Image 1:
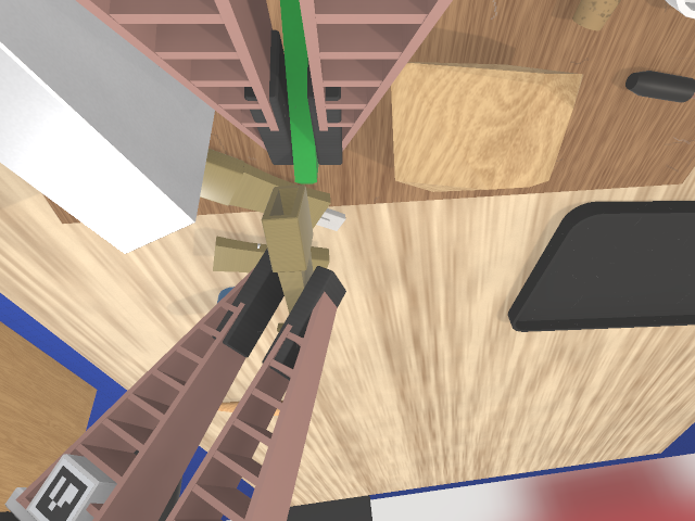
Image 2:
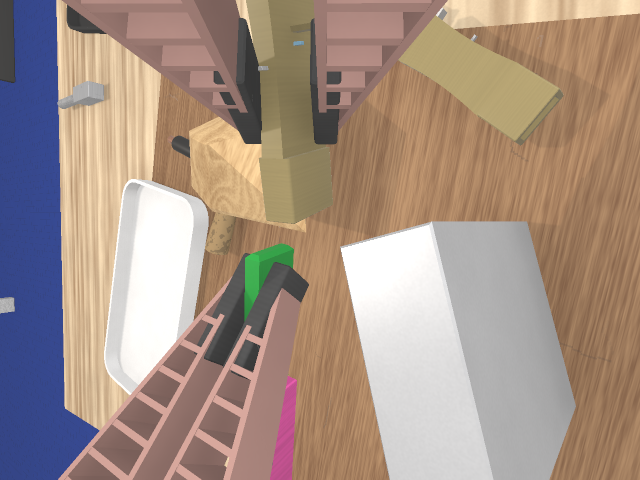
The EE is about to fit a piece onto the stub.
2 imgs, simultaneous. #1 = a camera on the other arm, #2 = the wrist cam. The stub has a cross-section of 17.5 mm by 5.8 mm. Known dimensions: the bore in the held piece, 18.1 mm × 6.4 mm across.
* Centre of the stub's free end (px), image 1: (308, 170)
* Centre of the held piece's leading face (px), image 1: (284, 200)
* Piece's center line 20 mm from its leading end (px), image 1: (294, 255)
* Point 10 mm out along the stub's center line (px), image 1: (310, 200)
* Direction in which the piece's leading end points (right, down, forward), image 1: [-0.09, -0.82, -0.56]
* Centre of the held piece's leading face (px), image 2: (301, 212)
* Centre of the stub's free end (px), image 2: (270, 249)
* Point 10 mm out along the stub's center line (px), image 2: (271, 218)
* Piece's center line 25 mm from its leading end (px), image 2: (293, 130)
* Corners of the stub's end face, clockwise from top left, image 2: (251, 253), (281, 243), (288, 244), (258, 255)
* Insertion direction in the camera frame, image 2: [-0.06, 0.95, 0.29]
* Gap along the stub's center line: 13 mm
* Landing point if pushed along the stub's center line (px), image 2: (299, 251)
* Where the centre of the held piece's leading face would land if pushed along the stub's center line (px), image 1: (280, 163)

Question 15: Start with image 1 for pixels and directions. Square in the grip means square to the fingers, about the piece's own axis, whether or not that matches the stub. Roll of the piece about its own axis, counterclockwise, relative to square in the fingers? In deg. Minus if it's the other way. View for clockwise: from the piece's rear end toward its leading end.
-31

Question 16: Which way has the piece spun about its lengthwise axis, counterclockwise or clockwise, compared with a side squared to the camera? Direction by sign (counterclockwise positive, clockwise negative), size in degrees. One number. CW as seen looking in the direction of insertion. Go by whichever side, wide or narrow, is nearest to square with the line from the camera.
13

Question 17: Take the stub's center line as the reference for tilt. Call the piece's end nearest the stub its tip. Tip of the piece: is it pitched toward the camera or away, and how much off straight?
Away, 7°

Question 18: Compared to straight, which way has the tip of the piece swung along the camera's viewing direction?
Away from the camera

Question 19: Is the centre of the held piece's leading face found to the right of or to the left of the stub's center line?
Left

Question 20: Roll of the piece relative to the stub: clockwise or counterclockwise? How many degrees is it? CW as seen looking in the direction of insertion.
2° counterclockwise

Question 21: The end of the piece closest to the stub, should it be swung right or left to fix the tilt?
It should be swung right.

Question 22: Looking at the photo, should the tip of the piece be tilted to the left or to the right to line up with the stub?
To the right.

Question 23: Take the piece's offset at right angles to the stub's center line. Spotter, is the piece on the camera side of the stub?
No

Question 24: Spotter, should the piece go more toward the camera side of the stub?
Yes

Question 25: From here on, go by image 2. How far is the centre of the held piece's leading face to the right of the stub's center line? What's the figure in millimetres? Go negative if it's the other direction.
9
